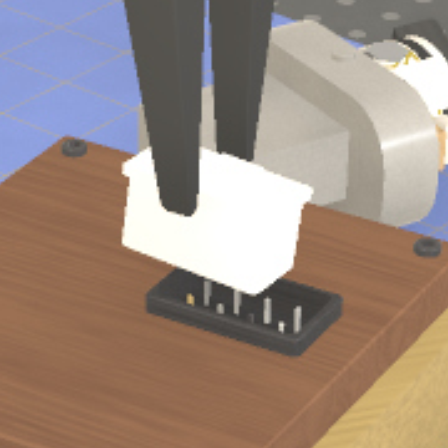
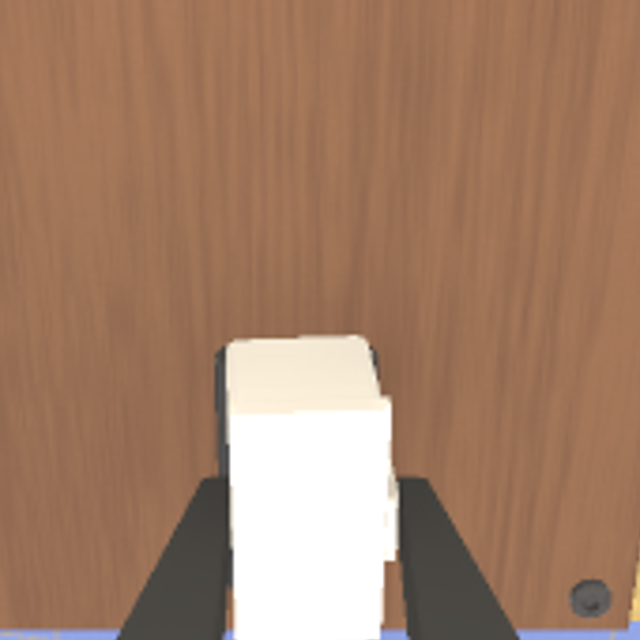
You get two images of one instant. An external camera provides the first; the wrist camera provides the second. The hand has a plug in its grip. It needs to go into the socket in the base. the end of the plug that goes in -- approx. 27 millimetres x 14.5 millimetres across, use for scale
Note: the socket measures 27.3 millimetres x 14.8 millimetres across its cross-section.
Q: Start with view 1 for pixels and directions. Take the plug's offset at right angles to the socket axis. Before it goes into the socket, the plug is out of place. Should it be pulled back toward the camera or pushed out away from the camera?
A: Pulled back
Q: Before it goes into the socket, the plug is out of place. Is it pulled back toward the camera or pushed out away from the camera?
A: Pushed out
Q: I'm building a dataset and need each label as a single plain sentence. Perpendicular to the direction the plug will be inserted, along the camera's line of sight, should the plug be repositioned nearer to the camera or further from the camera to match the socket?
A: It should be repositioned nearer to the camera.
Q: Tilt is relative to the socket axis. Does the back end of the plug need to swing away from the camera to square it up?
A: No
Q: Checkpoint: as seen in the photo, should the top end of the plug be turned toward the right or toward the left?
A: left
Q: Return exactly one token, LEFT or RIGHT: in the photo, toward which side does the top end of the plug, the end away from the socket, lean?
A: RIGHT
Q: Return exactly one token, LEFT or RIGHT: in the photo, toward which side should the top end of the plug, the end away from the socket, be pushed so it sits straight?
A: LEFT
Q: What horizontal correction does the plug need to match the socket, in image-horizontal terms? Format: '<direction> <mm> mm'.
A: right 6.6 mm
